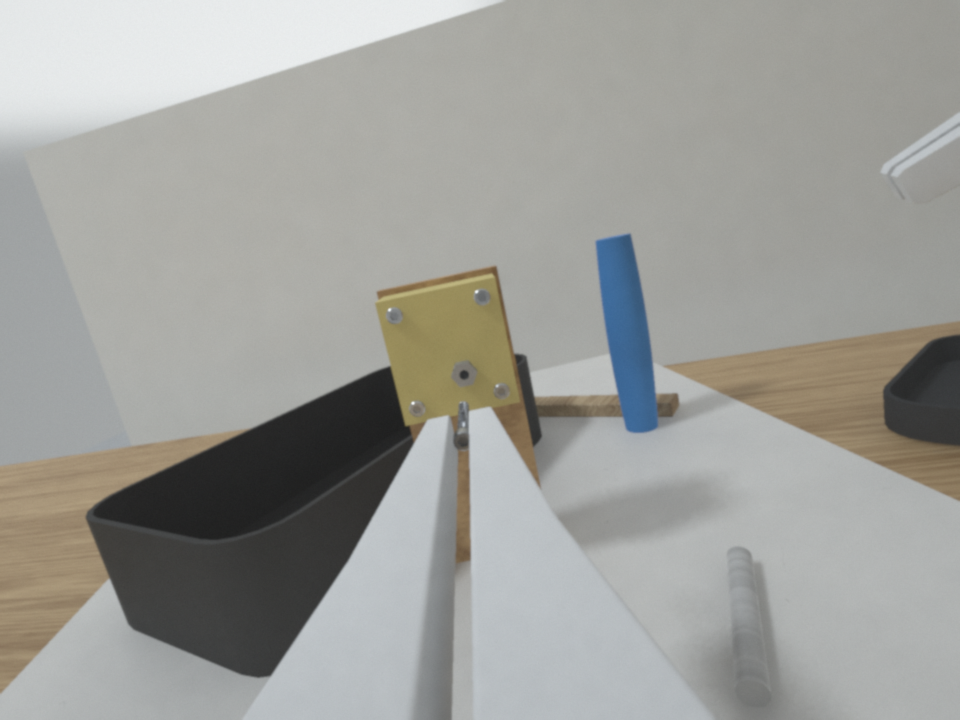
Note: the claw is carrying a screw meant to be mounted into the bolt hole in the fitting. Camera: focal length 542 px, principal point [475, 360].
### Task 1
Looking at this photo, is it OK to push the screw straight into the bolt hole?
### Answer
Yes. It's lined up and straight, so push it straight in.

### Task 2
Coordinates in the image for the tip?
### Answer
[463, 406]

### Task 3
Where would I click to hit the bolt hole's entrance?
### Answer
[464, 374]

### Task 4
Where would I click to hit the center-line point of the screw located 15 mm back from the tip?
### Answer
[463, 424]

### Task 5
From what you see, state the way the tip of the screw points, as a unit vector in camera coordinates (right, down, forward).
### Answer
[-0.02, -0.21, 0.98]

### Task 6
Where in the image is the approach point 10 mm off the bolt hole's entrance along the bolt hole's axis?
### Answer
[464, 382]

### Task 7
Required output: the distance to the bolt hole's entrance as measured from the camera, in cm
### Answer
18.2 cm

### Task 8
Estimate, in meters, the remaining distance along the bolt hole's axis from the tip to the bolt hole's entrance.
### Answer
Unclear from nearly end-on: about 0.031 to 0.050 m. A look from the side would settle it.

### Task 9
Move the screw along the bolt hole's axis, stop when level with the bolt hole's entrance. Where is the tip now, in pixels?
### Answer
[464, 374]

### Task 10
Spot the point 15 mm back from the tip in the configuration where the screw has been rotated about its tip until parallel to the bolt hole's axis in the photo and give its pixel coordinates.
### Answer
[463, 424]
